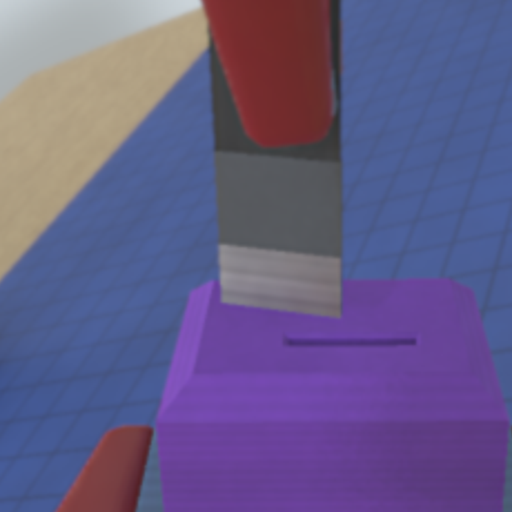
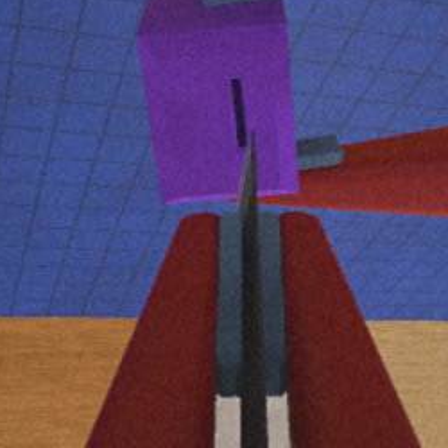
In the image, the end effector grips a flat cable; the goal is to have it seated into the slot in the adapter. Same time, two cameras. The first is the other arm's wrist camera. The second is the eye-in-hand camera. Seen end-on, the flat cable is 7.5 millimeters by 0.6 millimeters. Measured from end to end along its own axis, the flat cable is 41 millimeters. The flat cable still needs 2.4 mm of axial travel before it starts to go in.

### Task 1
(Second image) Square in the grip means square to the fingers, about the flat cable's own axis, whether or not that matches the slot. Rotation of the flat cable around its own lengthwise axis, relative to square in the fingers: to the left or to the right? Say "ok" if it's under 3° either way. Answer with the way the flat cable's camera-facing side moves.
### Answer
right

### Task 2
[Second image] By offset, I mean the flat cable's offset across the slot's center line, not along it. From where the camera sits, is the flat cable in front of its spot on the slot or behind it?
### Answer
behind

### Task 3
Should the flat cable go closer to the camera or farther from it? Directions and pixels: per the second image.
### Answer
Closer

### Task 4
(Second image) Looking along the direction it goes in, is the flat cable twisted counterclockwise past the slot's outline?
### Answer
No.

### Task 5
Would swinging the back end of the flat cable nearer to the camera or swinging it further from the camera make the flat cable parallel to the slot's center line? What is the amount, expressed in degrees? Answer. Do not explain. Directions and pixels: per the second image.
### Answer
0.0°
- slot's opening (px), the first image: [352, 338]
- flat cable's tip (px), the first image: [281, 307]
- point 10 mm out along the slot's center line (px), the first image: [352, 191]
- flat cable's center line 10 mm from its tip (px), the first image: [277, 155]
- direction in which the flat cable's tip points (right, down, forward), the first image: [0.00, 0.92, 0.39]
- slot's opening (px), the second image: [239, 114]
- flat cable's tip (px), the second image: [245, 163]
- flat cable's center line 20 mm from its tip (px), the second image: [249, 299]
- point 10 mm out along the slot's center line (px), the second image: [239, 167]
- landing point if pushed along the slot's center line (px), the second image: [245, 150]
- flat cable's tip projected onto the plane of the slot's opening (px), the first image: [282, 341]
